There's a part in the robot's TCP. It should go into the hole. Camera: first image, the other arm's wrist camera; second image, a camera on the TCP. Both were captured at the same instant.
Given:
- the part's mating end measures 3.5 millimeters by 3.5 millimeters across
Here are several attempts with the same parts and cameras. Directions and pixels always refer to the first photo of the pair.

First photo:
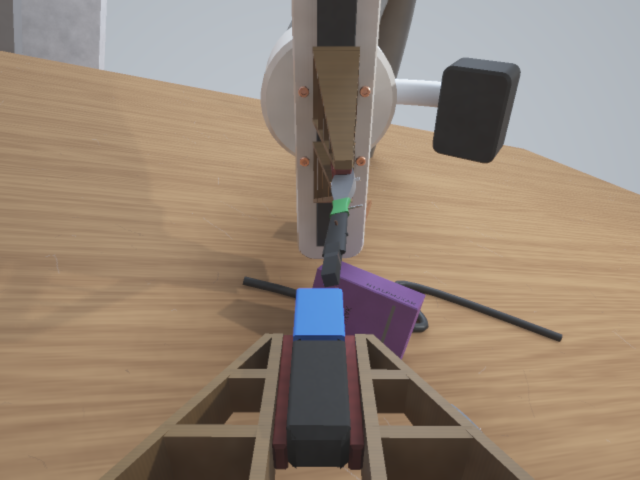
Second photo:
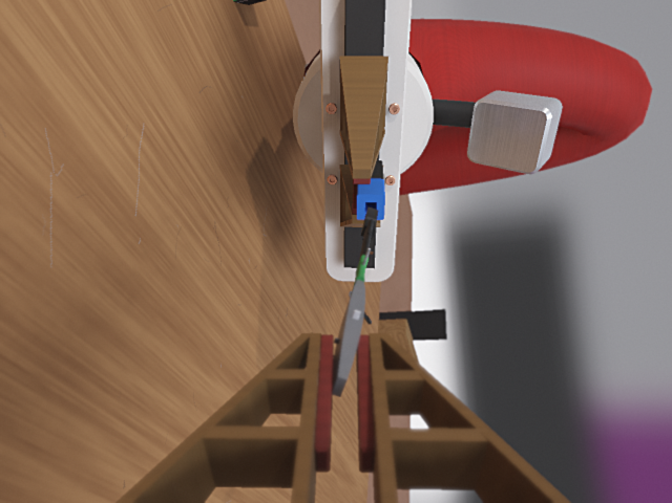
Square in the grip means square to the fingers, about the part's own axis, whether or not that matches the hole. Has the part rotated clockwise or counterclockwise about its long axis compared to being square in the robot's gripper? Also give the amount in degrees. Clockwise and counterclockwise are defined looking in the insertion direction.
clockwise, 16 degrees
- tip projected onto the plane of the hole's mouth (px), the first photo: (330, 306)

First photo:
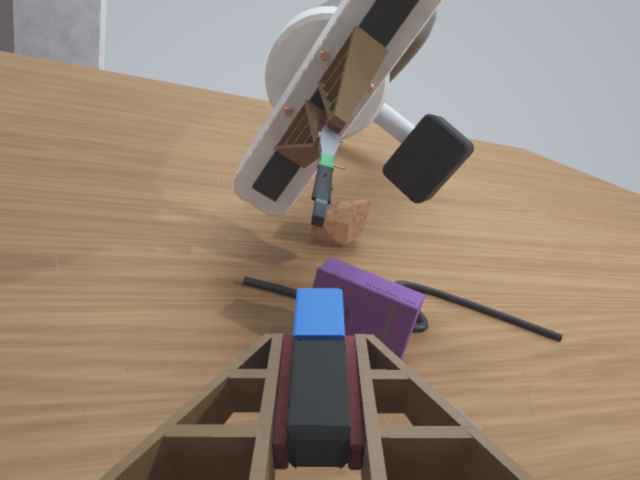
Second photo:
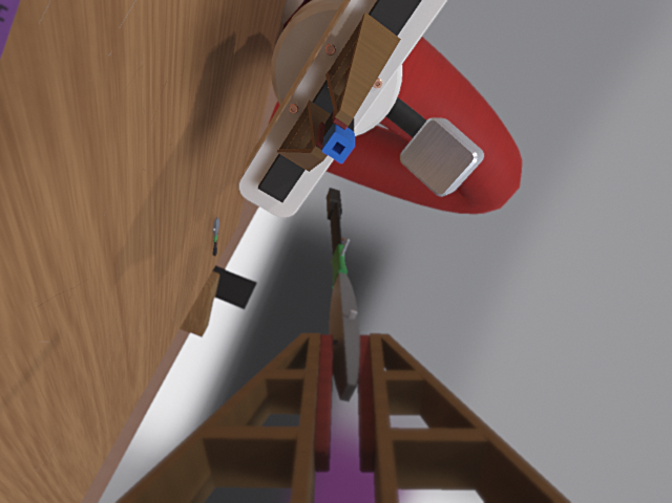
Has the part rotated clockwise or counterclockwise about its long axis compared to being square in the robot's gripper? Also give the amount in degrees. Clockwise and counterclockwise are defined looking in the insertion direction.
clockwise, 19 degrees
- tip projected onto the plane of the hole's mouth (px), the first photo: (316, 310)

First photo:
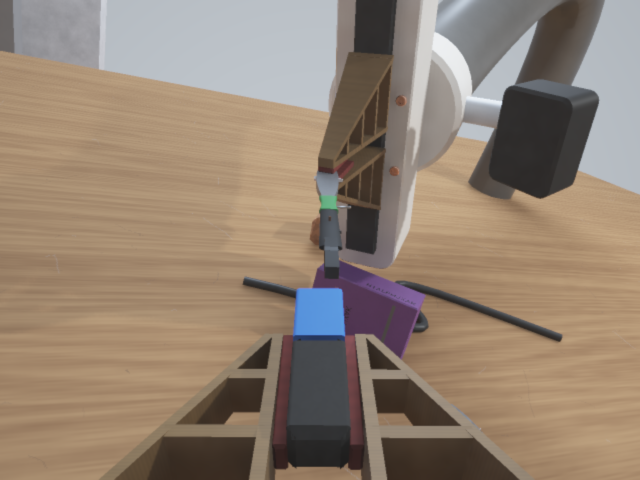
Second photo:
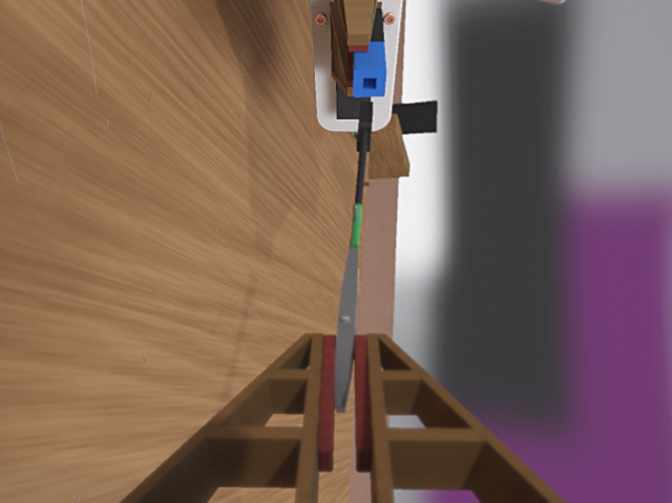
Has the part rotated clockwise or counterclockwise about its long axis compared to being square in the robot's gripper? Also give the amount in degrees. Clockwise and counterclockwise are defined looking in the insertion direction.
counterclockwise, 2 degrees
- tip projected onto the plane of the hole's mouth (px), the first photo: (333, 310)
